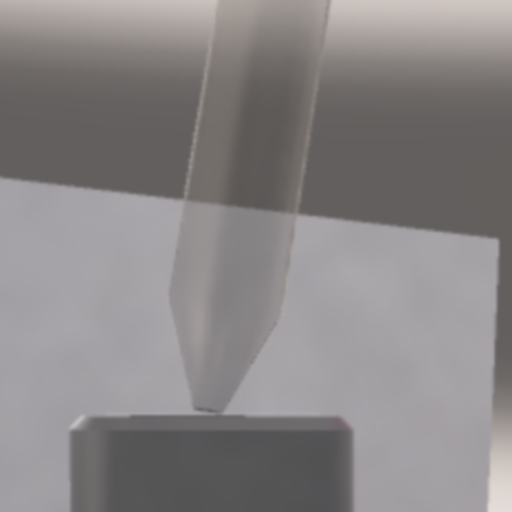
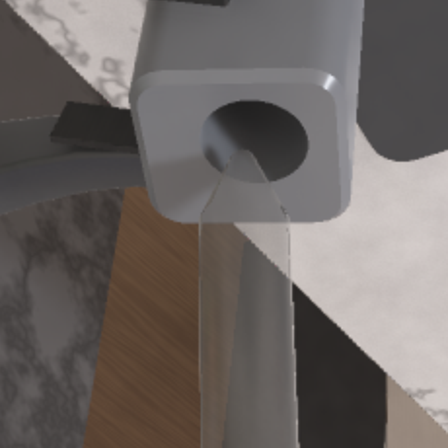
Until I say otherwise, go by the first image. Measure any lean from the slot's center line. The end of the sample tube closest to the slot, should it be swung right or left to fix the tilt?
It should be swung right.

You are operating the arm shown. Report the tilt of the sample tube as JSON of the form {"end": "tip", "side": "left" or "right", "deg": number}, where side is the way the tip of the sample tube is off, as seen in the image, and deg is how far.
{"end": "tip", "side": "left", "deg": 9}

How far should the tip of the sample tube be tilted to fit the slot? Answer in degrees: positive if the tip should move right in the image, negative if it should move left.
+9°

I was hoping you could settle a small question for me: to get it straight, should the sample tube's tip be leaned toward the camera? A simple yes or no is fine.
No

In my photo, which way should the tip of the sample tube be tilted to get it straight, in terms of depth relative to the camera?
Away from the camera

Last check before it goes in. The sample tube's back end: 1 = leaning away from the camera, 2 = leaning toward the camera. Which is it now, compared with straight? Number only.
1

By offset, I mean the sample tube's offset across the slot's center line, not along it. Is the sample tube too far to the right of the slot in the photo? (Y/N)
Y

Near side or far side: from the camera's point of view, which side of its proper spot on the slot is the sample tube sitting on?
Near side

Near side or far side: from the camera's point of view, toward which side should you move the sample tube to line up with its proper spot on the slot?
Far side

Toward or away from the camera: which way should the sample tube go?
Away from the camera
